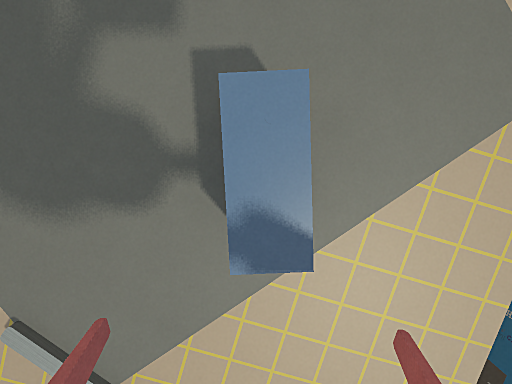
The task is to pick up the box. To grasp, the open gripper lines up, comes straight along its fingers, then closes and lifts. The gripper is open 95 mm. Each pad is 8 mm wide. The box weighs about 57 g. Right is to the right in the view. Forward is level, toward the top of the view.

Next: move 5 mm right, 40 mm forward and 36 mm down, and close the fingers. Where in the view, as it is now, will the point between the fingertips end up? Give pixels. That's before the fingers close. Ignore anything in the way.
[264, 198]

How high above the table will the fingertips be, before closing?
69 mm

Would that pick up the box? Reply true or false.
true
